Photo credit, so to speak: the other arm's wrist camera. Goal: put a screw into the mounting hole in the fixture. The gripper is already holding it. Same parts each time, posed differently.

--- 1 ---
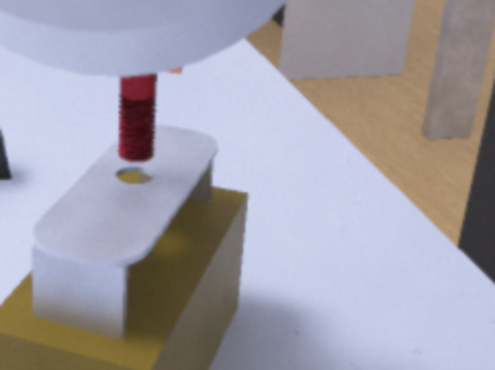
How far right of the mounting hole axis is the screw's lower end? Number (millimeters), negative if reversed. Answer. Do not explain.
0
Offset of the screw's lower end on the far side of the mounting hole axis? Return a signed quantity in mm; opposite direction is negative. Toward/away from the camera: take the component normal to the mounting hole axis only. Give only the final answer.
-2

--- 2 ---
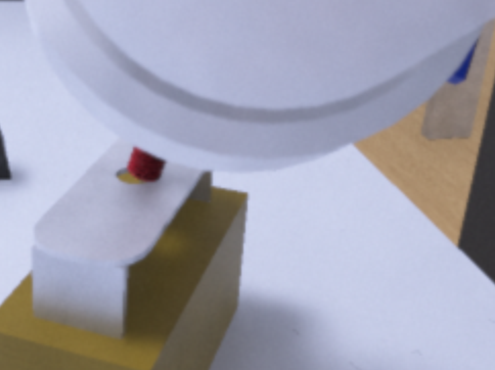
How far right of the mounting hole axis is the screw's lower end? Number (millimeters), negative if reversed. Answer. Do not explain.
3
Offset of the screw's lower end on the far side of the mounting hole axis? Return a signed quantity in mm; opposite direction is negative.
-1

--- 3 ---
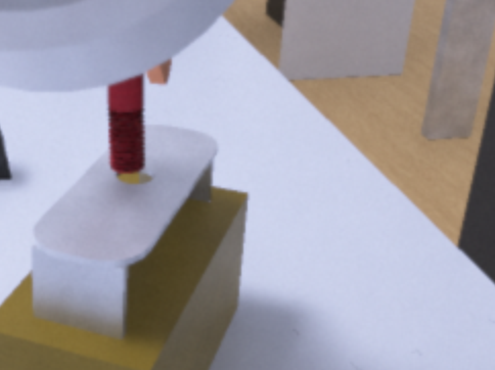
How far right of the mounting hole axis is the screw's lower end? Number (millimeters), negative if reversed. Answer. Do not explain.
-3
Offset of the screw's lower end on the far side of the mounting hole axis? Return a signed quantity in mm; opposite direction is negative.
1
